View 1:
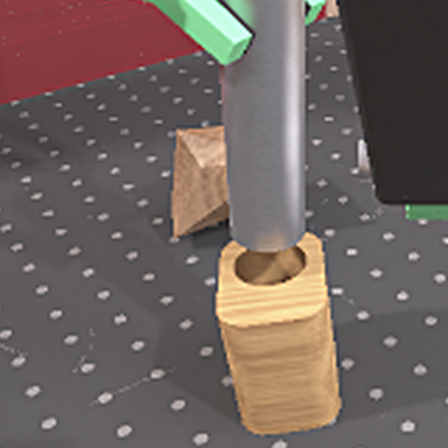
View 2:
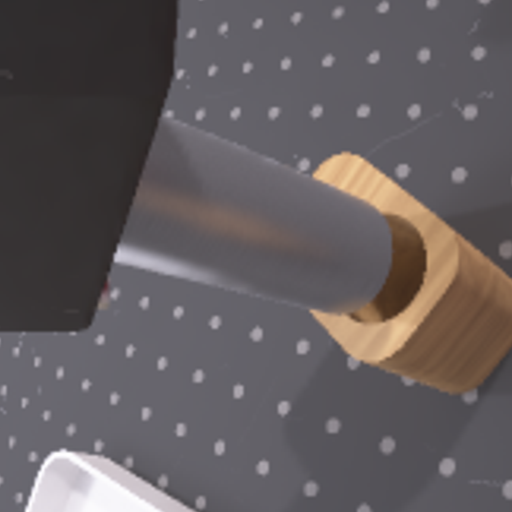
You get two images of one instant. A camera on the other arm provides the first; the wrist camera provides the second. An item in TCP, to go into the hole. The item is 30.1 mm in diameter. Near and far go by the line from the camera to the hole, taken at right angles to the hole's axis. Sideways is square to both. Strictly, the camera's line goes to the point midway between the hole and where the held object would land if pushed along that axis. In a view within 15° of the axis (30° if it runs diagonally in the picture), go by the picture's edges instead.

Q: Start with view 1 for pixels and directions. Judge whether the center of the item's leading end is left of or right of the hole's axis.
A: right
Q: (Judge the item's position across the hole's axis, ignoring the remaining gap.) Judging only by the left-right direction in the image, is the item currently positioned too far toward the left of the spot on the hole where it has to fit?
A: No
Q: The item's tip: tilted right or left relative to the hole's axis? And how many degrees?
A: left, 6°
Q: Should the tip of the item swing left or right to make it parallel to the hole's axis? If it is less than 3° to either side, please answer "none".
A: right
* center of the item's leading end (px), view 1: [268, 234]
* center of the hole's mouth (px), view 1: [270, 263]
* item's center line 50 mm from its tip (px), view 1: [264, 125]
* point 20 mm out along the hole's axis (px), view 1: [263, 224]
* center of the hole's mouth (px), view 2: [376, 267]
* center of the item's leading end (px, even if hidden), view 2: [348, 257]
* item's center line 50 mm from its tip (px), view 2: [207, 210]
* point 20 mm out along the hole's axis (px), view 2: [338, 246]
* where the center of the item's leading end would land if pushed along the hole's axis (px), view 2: [374, 272]
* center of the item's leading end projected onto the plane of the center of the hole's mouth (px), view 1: [273, 262]
